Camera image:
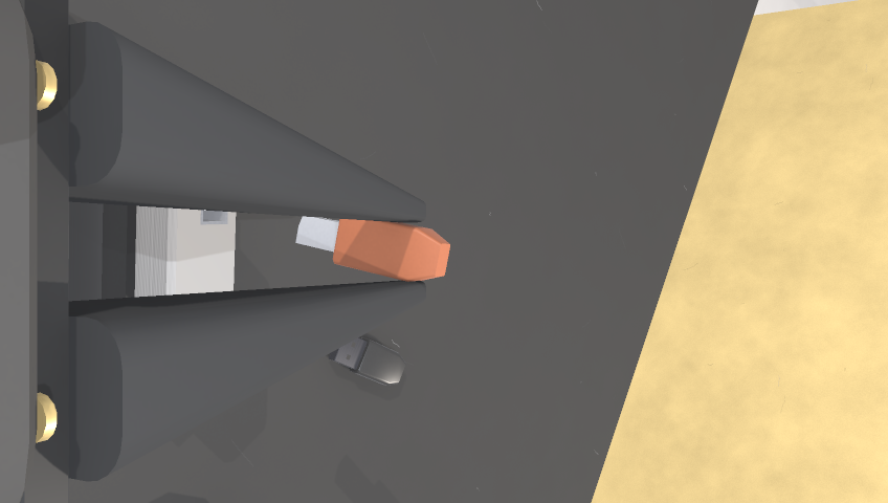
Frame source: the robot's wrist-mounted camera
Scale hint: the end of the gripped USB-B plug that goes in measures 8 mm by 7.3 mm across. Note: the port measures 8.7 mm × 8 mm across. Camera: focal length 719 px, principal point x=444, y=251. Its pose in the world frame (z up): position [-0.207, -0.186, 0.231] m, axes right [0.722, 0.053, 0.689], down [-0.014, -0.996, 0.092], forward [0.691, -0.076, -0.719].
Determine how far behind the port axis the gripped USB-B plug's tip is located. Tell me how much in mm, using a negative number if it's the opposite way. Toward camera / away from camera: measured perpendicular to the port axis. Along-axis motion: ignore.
0
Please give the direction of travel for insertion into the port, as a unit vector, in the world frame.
[-0.35, 0.00, -0.94]
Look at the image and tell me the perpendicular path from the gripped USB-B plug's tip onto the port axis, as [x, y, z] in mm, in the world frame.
[0.5, 4.0, -0.2]
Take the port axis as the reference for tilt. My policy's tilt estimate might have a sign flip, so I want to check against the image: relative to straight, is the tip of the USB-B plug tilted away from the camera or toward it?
The tip is tilted toward the camera.
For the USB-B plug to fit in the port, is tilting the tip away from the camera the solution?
Yes
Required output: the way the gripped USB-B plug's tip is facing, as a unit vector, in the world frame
[-0.40, 0.12, -0.91]
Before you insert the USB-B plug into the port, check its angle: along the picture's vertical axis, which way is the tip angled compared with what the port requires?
Up
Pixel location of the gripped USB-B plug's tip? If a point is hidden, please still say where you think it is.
x=306, y=228
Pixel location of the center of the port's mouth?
x=214, y=206
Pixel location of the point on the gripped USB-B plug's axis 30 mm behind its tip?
x=409, y=252
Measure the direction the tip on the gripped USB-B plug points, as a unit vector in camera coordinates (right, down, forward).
[-0.91, -0.20, 0.37]
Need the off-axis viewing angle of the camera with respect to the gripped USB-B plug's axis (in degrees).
57°
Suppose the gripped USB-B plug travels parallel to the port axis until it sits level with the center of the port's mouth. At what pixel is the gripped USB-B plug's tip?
x=212, y=221
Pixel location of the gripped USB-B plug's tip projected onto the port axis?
x=308, y=213
